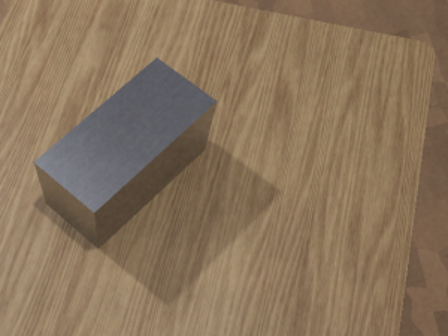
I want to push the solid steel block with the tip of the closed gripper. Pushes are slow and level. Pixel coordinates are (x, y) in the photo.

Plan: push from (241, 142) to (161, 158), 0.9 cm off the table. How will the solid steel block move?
It slides, and turns counterclockwise by about 15° (seen from above).
